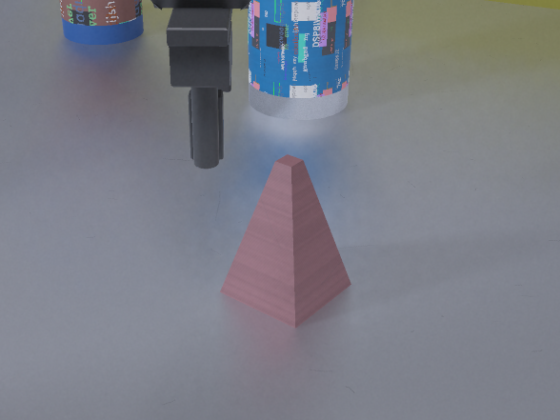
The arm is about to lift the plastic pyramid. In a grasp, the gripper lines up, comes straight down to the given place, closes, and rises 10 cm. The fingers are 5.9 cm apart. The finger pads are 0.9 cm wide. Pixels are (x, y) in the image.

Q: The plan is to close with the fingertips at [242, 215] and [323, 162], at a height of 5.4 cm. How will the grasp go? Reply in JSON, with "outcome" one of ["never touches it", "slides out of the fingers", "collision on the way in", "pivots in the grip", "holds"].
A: {"outcome": "holds"}
